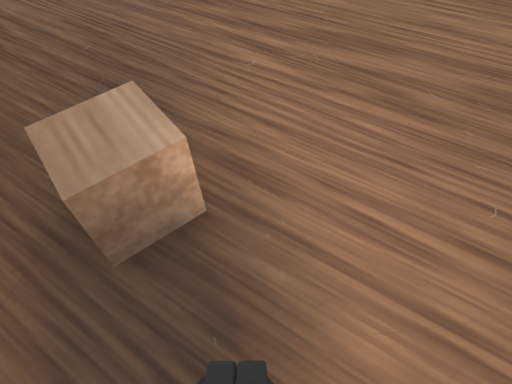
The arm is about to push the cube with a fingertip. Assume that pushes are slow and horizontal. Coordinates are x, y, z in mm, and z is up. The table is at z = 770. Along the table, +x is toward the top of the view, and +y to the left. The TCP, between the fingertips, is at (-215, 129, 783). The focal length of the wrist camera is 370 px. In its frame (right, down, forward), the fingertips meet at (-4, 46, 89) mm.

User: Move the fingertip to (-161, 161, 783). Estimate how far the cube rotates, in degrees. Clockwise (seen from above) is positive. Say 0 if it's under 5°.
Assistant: 0

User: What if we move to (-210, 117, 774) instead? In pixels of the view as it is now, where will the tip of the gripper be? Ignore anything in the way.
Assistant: (286, 367)

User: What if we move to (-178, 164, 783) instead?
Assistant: (128, 250)

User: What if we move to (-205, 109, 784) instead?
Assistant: (320, 337)
